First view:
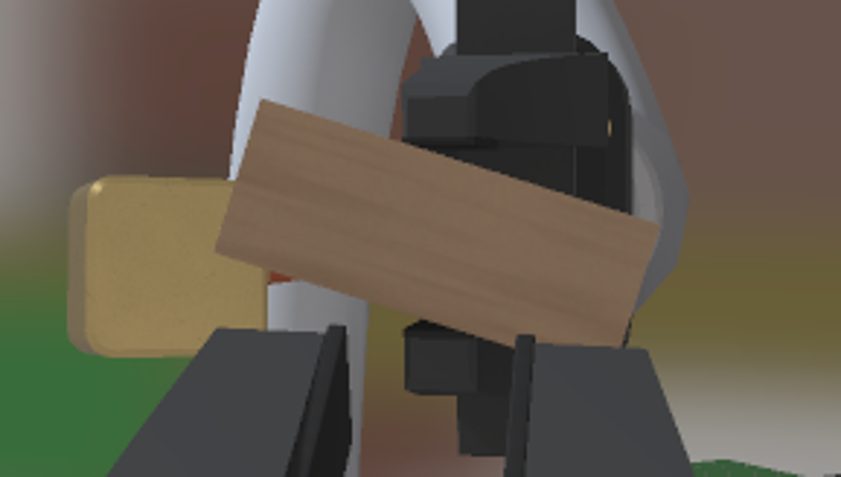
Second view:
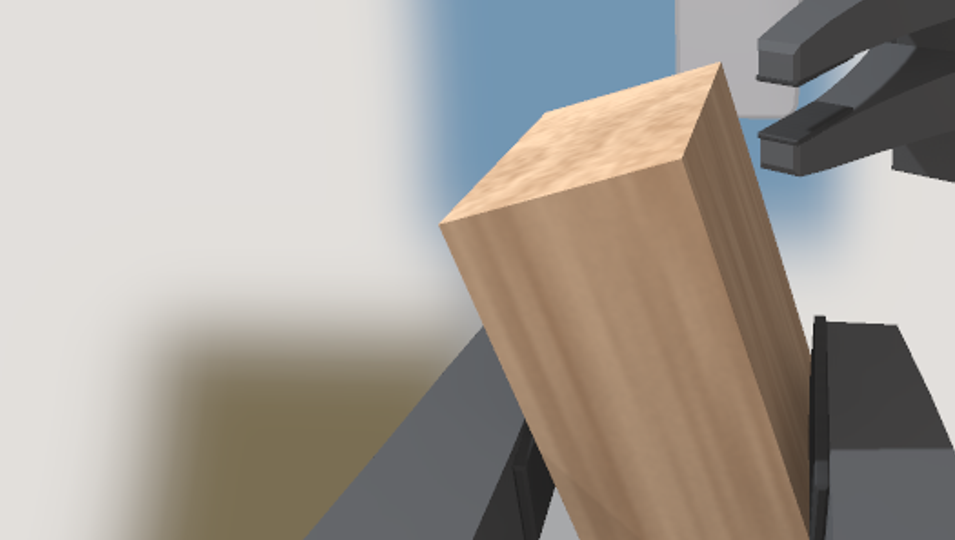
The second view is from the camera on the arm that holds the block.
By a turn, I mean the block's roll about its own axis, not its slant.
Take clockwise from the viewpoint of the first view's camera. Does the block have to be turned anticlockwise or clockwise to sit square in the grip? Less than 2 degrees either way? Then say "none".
Anticlockwise
